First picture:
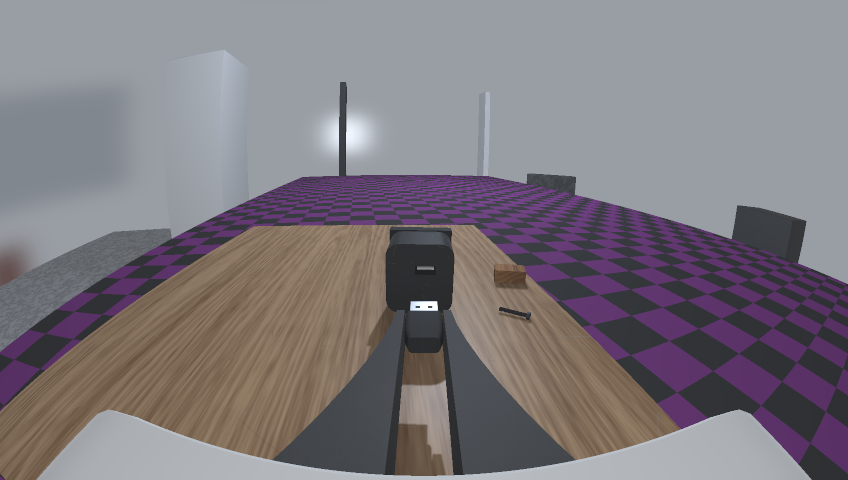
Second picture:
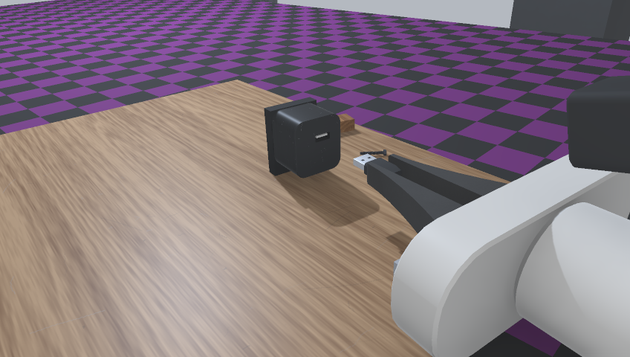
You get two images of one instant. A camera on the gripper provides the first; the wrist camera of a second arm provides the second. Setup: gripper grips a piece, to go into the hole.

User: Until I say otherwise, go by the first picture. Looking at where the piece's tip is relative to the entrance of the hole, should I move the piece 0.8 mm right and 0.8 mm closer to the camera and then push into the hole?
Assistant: Yes. It's already straight, so go ahead.
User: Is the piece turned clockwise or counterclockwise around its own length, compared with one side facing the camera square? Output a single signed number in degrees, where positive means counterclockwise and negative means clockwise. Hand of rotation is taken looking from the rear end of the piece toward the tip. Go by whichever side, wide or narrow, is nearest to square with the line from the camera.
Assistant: 0
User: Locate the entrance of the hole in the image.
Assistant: (425, 270)
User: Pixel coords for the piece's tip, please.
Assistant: (423, 305)
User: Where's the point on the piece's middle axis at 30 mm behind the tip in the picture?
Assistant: (424, 342)
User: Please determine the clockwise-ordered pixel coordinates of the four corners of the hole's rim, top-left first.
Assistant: (414, 265), (436, 266), (436, 274), (414, 274)
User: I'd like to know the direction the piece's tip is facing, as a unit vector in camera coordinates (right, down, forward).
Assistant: [0.00, -0.26, 0.97]
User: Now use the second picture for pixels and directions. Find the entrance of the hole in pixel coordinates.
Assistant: (322, 137)
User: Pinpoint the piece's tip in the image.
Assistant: (360, 159)
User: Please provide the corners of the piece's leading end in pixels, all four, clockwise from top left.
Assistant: (353, 158), (367, 153), (367, 159), (353, 164)
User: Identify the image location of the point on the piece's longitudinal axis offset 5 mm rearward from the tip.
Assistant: (365, 161)
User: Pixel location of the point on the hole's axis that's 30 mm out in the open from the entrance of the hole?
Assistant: (348, 150)
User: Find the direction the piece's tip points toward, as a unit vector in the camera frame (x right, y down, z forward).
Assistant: [-0.56, -0.37, 0.74]
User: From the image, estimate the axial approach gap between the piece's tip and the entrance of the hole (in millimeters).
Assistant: 43.5 mm
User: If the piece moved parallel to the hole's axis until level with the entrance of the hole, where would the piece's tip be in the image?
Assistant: (321, 138)
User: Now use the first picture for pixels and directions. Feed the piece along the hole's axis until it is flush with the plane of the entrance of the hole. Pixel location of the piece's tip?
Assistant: (423, 271)
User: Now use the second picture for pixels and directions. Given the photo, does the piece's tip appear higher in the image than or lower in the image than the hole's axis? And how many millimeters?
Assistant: lower, 1.2 mm
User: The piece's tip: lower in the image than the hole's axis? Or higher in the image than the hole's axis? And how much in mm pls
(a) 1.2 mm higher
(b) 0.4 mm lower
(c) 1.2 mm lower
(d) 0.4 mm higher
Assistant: c
